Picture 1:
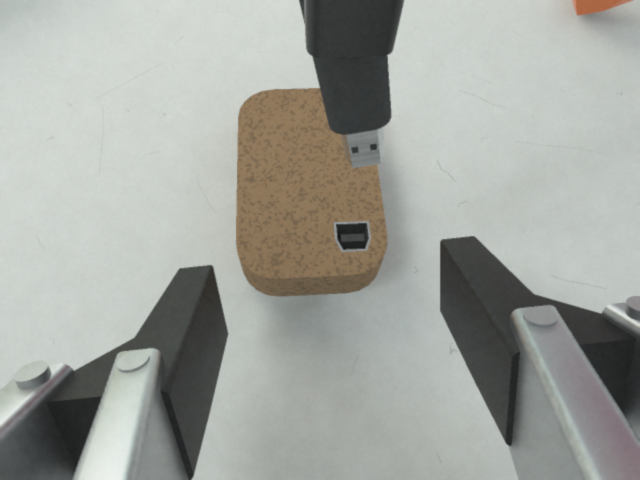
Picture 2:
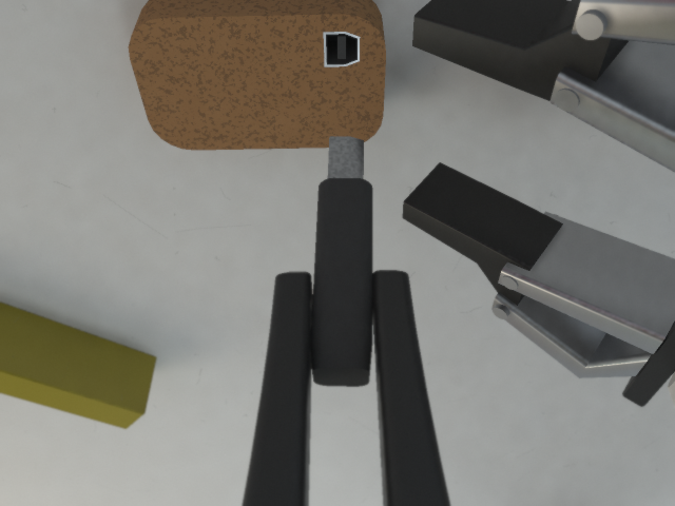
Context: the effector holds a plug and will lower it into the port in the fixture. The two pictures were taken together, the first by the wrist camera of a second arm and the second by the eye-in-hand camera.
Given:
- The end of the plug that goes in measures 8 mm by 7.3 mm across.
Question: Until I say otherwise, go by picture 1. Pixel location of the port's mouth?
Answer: [352, 236]
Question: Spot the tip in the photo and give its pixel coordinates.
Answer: [365, 152]
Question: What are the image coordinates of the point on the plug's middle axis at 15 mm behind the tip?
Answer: [356, 98]
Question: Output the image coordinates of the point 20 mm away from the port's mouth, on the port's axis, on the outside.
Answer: [360, 197]
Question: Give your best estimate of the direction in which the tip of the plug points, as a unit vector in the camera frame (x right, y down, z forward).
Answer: [0.18, 0.47, 0.87]
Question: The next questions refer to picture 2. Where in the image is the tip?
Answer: [346, 147]
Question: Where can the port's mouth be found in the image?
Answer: [341, 49]
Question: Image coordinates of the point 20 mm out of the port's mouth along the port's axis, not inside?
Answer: [343, 95]
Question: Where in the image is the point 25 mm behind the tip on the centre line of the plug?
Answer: [344, 247]
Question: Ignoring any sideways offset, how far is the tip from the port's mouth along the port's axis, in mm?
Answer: 38 mm
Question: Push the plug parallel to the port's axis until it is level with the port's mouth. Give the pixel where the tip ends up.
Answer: [344, 52]
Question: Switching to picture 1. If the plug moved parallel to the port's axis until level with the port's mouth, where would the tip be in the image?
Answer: [349, 238]
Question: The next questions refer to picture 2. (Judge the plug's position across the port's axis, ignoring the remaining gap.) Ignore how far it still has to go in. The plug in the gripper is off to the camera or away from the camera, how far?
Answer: Away from the camera, 1 mm.
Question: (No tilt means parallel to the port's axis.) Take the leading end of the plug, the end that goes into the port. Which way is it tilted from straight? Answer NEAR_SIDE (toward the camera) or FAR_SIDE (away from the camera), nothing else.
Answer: NEAR_SIDE
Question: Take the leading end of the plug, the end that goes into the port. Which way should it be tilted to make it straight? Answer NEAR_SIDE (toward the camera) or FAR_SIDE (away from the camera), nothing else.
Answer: FAR_SIDE
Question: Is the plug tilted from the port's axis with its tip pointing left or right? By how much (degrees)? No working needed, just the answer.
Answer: 2° right
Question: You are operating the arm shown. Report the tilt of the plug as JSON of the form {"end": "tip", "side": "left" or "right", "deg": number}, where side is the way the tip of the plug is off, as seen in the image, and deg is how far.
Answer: {"end": "tip", "side": "right", "deg": 2}
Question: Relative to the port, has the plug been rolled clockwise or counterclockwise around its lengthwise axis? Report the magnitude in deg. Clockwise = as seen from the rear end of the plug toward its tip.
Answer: 0°
